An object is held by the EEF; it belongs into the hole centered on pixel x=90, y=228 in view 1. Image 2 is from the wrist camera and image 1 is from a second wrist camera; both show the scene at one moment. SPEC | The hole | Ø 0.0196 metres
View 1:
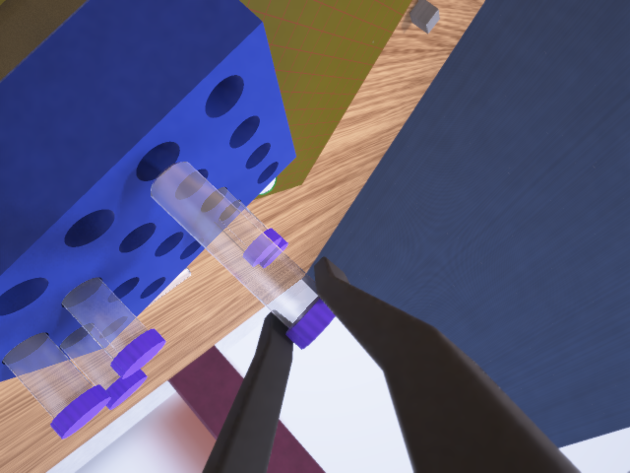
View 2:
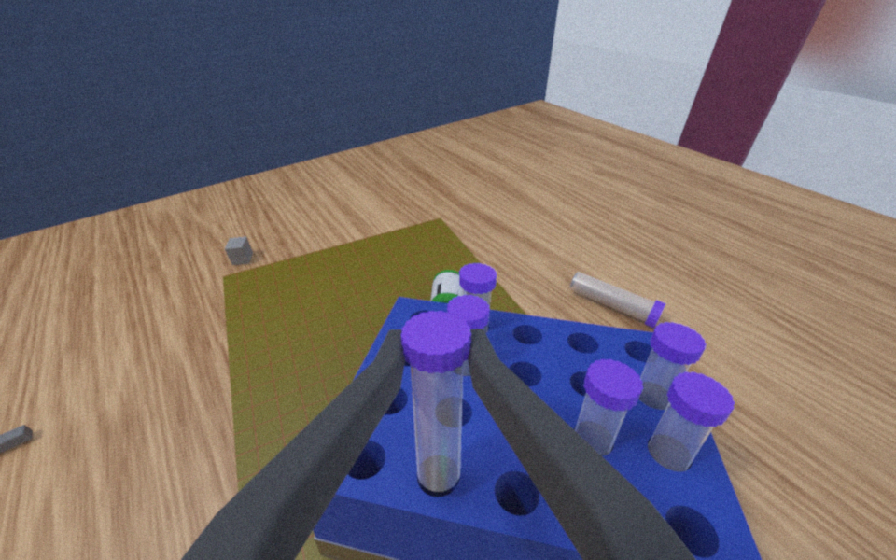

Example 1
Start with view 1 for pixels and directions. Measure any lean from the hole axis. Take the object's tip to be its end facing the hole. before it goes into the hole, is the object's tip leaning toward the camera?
yes
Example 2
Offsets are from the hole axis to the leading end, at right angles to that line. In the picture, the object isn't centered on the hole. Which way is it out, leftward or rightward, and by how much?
Rightward, 32.2 mm
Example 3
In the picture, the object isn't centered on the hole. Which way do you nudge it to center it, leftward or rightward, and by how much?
Leftward, 32.2 mm
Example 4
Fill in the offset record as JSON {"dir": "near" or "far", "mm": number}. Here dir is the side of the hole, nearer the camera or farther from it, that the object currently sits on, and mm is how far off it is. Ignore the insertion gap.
{"dir": "near", "mm": 11.8}
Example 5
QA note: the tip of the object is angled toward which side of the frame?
Left
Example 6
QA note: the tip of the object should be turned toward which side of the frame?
Right
